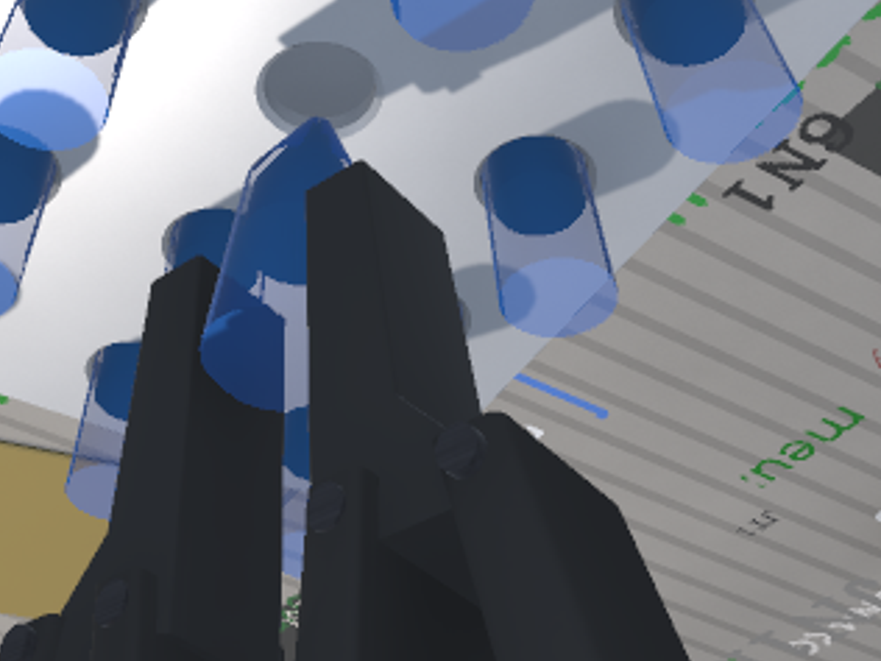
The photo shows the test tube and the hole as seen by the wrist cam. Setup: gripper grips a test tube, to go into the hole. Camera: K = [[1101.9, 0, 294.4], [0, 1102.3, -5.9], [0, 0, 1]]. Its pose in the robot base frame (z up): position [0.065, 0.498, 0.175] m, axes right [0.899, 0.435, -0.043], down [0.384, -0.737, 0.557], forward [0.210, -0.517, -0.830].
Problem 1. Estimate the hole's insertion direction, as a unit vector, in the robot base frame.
[0.00, 0.00, -1.00]

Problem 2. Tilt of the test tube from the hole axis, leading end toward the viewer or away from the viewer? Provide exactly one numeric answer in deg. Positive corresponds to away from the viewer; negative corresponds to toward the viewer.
4

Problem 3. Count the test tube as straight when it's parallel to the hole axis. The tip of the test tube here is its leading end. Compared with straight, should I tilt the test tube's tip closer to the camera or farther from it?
Closer to the camera.

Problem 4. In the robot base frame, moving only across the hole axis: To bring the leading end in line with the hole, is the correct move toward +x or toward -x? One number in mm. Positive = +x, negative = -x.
0.0

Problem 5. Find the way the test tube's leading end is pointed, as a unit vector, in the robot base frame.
[0.11, -0.02, -0.99]

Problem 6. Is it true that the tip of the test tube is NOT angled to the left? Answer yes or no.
yes

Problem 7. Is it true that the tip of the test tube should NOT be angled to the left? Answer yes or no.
no

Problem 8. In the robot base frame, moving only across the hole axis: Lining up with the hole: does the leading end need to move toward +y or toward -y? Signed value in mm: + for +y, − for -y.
-0.1
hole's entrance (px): [319, 93]
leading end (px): [318, 128]
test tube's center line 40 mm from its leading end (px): [281, 316]
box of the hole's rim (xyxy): [263, 47, 375, 135]
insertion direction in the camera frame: [0.04, -0.56, 0.83]
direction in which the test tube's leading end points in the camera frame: [0.14, -0.50, 0.86]
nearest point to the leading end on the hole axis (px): [318, 128]
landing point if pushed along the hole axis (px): [319, 92]
